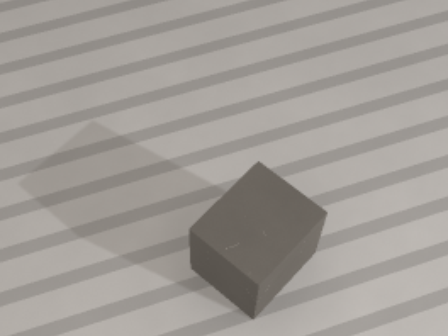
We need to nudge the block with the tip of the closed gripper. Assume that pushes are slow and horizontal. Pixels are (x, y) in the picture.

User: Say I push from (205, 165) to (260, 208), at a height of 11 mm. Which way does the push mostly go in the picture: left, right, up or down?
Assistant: right

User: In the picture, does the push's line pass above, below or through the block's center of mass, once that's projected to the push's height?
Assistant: Above it

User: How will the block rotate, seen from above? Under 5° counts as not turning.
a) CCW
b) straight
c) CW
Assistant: c
